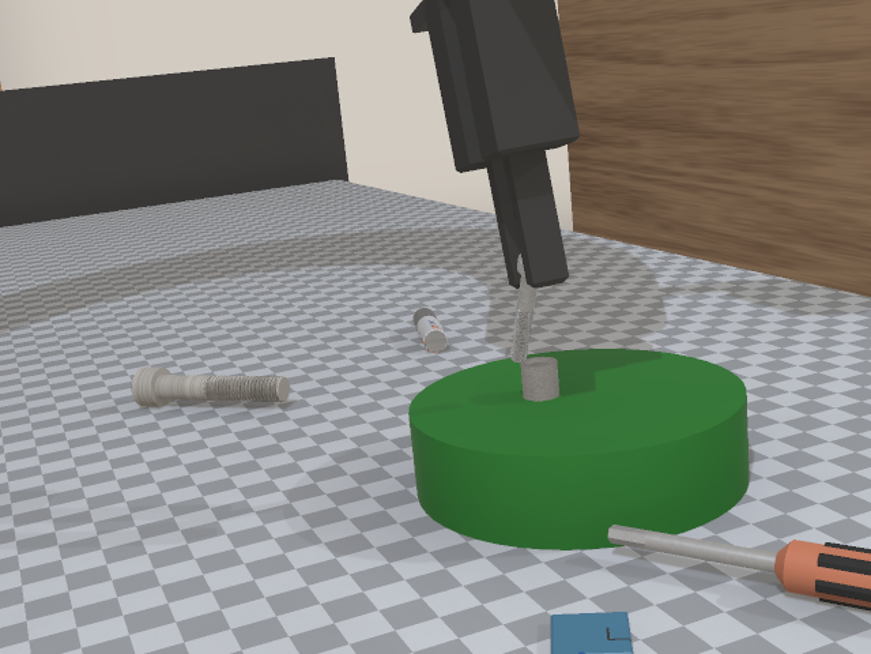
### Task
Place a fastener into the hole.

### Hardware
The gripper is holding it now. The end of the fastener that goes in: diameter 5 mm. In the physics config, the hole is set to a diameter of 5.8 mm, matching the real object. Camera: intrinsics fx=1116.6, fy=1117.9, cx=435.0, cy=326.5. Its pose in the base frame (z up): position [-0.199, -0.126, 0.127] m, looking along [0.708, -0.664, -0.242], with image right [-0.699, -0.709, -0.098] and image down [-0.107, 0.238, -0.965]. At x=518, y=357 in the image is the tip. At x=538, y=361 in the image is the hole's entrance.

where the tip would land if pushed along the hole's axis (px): x=518, y=367

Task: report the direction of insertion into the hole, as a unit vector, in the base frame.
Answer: [0.00, 0.00, -1.00]

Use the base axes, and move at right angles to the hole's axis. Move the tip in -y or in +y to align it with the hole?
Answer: -y
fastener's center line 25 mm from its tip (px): x=528, y=289
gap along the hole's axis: 2.9 mm

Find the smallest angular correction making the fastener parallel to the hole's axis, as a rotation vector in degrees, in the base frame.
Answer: [12, 25, 0]
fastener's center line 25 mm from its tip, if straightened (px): x=511, y=272
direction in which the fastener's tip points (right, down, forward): [-0.06, 0.76, 0.65]

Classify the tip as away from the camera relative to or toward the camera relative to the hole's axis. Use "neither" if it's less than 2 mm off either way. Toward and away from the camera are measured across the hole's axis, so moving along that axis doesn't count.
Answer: toward

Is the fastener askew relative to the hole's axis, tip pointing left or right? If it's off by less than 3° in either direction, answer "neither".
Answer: left

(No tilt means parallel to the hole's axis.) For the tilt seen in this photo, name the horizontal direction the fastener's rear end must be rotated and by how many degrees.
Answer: Left, 10°
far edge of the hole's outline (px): x=538, y=359

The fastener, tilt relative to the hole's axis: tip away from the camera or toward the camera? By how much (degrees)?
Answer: away, 26°

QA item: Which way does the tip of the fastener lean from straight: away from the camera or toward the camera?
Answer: The tip leans 26° away from the camera.

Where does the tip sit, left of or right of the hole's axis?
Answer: left

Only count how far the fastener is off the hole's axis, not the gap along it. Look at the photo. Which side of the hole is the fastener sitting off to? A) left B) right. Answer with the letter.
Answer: A
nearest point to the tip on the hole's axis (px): x=537, y=352

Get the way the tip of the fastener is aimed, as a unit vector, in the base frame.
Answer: [0.42, -0.21, -0.88]
